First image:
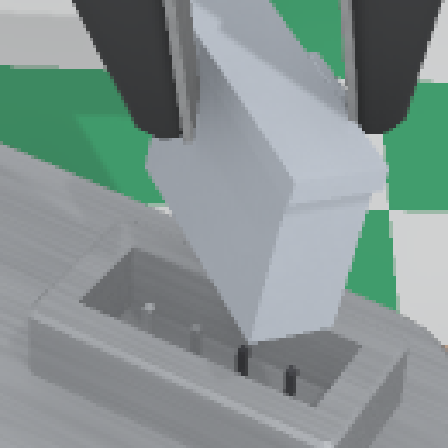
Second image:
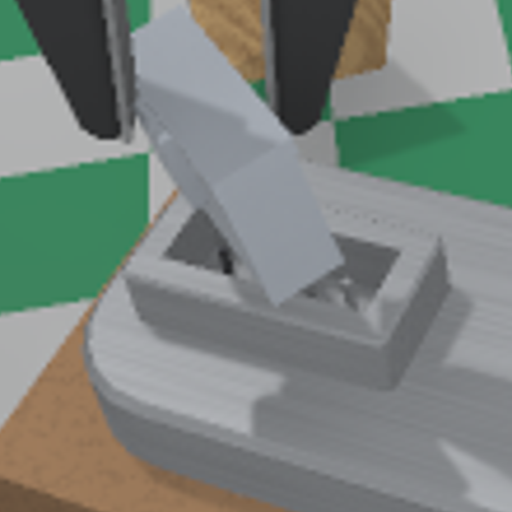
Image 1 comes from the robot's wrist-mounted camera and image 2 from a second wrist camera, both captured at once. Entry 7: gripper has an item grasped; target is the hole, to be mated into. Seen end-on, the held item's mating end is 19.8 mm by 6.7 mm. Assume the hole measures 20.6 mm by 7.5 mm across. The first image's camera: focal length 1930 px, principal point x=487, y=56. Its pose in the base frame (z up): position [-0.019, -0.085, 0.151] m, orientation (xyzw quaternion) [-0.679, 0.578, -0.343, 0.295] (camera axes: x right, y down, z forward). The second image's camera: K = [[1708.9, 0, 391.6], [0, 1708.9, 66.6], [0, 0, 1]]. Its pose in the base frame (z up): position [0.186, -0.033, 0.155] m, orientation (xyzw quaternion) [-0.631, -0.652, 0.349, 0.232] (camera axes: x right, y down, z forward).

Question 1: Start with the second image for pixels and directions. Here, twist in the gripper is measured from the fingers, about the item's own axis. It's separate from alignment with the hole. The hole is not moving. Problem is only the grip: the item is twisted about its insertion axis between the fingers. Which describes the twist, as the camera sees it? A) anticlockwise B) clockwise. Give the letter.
A

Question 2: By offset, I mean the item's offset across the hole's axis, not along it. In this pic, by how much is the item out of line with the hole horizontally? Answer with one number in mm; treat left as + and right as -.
+1 mm

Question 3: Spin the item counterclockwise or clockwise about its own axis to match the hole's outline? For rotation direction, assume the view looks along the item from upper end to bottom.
counterclockwise

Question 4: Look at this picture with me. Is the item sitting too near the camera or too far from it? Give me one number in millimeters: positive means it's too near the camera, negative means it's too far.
+1 mm
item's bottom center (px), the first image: x=234, y=247
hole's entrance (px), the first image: x=220, y=323
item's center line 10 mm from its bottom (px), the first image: x=260, y=144
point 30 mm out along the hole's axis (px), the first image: x=239, y=2
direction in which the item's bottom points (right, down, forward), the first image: [-0.26, 0.80, 0.54]
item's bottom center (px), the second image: x=258, y=218
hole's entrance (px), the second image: x=280, y=253
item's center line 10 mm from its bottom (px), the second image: x=219, y=139
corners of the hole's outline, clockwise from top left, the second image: x=201, y=199, x=402, y=249, x=366, y=312, x=161, y=257
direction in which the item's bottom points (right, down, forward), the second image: [0.27, 0.70, 0.66]
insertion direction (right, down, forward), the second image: [0.14, 0.75, 0.65]
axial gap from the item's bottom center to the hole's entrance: 6 mm
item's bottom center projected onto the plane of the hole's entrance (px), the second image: x=272, y=268
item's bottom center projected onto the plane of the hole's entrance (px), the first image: x=231, y=309

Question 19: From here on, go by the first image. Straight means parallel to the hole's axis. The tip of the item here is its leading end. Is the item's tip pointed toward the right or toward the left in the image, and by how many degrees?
Toward the left, 8°
